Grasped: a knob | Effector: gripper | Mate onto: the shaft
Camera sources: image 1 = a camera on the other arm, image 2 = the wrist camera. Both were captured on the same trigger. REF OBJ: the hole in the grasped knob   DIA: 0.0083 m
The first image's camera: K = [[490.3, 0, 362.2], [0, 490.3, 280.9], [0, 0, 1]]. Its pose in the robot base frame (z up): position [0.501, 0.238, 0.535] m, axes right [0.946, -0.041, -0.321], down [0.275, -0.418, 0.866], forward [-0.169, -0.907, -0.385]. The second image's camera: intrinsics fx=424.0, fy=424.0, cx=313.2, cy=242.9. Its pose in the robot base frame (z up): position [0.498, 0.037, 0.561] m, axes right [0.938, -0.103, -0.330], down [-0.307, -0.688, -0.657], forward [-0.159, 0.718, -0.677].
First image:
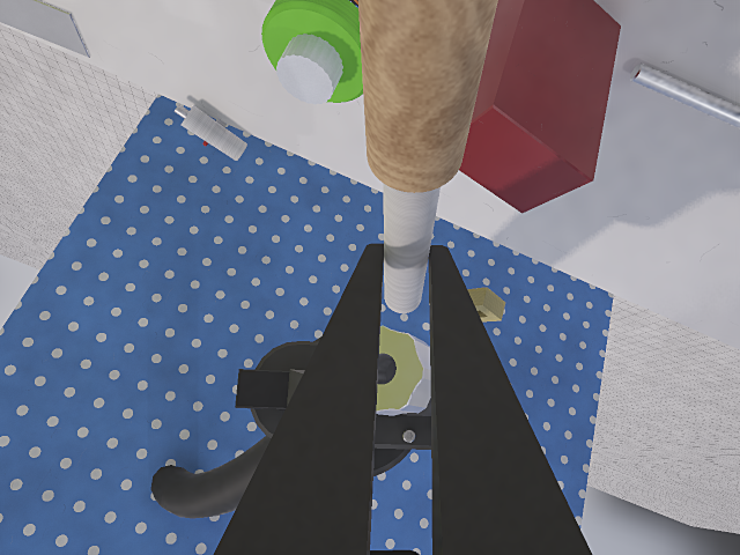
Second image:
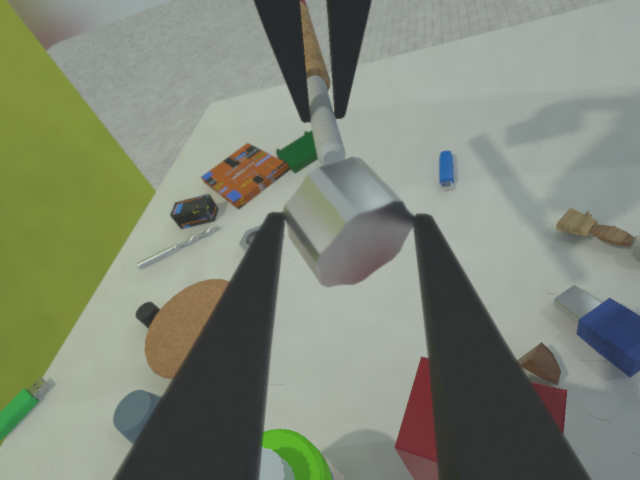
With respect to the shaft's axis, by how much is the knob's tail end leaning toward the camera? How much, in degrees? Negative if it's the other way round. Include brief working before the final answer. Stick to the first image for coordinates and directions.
Leading end at [381, 368]
10 mm back along its center line: [395, 373]
If it were straight, that would be at [382, 377]
The difference has a component of 4.2 px away from the camera
At about 3.48 px/mm, that's 4.2 / 3.48 = 1.2 mm
Its tail end leans asin(1.2 / 10) = 7° that way, so its leading end points toward the camera
Answer: -7
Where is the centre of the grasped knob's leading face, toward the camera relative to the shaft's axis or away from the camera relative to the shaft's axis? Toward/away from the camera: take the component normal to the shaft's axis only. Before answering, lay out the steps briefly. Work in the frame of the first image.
The first image: leading end at [381, 368], shaft at [402, 298]
The second image: leading end at [329, 201], shaft at [332, 158]
Let g be the gap along the axis, d the offset away from the first image's camera, and s the offset to the right in the first image
s ≈ -4.4 mm
In the first image it looks 19.1 mm out along the axis: 0.38 g - 0.92 d - 0.05 s = 19.1
In the second image it looks 8.8 mm out along the axis: 0.56 g + 0.82 d + 0.14 s = 8.8
Solving: g = 29.2 mm, d = -8.5 mm
Answer: toward
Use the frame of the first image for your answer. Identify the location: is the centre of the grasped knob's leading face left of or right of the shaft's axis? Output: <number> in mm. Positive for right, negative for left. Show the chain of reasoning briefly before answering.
Leading end at [381, 368], shaft at [402, 298]
Gap along the axis ≈ 29.3 mm
Pushed straight on, it lands at [380, 334]
Its miss has a component of 20.6 px left
Scale that way ≈ 4.65 px/mm
Offset = 20.6 / 4.65 = 4.4 mm
Answer: -4.4
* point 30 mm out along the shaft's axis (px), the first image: [399, 339]
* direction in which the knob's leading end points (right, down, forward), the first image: [-0.43, -0.28, -0.86]
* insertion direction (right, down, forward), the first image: [-0.04, -0.41, -0.91]
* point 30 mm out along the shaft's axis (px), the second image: [350, 229]
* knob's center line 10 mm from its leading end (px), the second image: [354, 232]
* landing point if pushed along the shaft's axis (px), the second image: [315, 133]
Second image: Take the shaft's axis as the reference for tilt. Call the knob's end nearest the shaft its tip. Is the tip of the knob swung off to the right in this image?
No.
